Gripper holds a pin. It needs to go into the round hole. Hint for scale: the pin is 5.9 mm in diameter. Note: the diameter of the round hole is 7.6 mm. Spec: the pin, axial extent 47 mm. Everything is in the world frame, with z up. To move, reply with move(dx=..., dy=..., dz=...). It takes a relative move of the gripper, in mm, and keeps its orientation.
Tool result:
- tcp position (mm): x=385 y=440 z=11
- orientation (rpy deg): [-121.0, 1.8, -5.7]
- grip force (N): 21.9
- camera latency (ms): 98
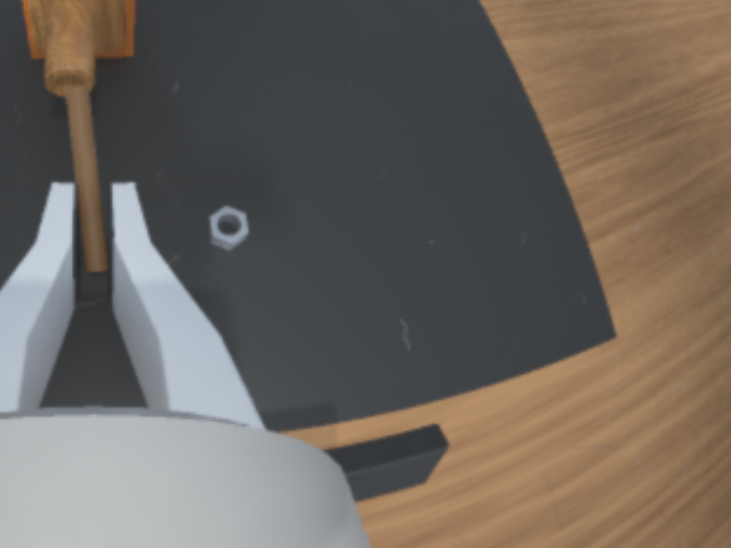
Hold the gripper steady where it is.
move(dx=0, dy=0, dz=0)
